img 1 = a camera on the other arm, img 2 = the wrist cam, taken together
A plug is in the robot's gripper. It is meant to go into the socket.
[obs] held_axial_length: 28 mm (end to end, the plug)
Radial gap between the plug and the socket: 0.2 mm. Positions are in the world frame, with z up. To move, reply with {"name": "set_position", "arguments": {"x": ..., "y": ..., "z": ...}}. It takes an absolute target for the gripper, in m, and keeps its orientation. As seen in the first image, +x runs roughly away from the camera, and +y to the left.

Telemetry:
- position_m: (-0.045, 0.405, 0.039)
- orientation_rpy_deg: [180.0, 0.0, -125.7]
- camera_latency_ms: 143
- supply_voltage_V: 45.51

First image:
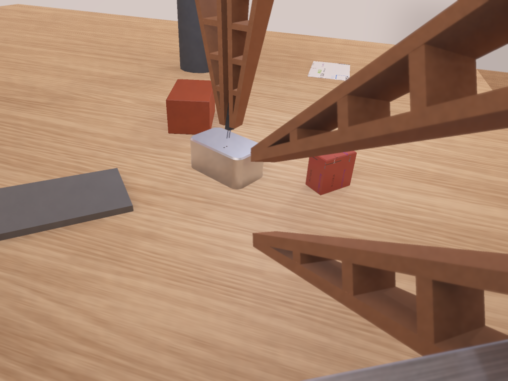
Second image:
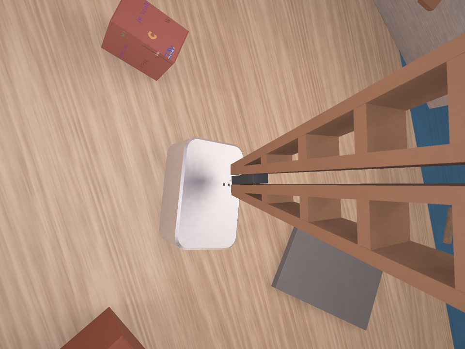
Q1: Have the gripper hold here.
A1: {"name": "set_position", "arguments": {"x": -0.045, "y": 0.405, "z": 0.039}}
